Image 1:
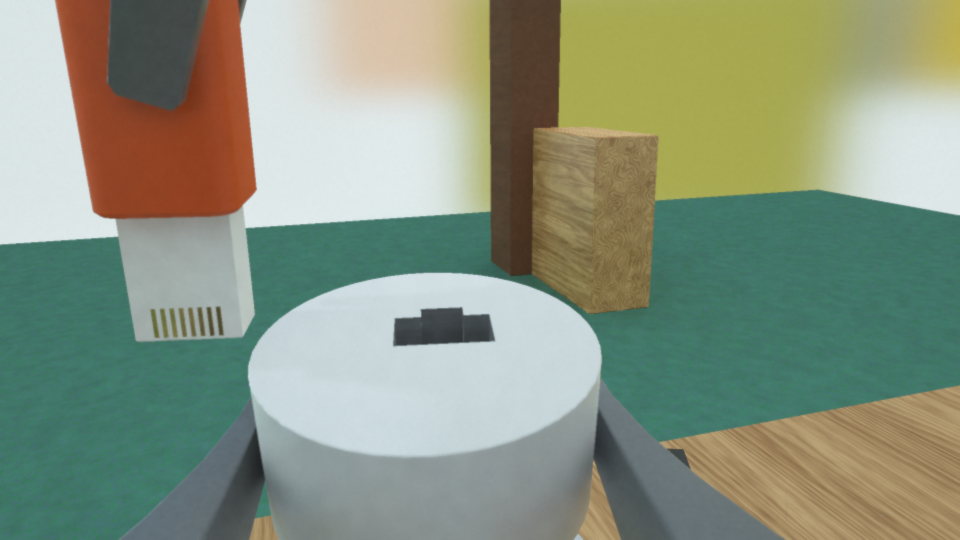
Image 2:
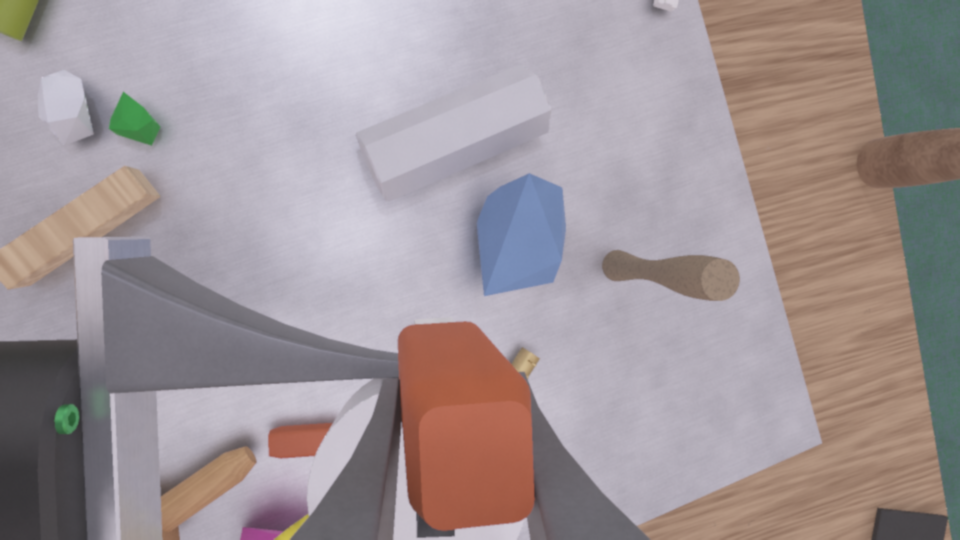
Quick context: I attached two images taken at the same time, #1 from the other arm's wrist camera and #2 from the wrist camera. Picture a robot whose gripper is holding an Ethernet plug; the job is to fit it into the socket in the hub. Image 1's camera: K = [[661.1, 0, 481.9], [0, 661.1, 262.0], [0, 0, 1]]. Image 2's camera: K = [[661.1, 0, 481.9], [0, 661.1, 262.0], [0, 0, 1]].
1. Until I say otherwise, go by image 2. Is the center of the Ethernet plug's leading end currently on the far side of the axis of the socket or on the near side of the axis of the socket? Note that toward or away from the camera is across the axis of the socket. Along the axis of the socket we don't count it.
Near side

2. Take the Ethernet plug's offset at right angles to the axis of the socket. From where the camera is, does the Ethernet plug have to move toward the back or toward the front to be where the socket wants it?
back

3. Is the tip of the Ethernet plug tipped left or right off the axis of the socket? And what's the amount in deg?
Left, 5.3°

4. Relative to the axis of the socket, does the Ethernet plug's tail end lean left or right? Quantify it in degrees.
Right, 5.3°

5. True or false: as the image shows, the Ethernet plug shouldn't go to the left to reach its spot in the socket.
True

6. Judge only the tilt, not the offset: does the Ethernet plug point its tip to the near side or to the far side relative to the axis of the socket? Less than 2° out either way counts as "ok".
ok

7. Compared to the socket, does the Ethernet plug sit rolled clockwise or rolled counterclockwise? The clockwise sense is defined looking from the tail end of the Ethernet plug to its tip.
Counterclockwise

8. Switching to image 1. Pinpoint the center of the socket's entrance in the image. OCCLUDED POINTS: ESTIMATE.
(443, 329)

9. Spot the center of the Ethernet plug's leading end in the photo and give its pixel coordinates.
(198, 328)

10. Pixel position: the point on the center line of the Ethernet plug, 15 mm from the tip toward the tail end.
(181, 204)

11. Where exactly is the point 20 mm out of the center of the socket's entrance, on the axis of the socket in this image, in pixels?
(439, 169)

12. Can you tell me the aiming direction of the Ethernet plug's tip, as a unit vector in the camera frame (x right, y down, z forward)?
[-0.01, 0.95, 0.31]

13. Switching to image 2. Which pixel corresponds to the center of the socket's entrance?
(435, 505)

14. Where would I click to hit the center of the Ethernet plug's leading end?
(434, 350)

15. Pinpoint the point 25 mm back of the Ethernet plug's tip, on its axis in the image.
(447, 384)

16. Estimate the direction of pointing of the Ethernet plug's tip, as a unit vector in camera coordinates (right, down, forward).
[-0.14, -0.06, 0.99]

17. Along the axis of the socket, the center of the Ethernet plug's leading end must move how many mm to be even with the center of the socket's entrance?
1.3 mm

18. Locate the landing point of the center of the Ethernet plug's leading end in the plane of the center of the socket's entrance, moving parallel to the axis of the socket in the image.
(434, 348)

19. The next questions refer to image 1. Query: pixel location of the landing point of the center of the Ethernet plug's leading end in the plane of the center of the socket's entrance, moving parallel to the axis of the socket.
(200, 338)
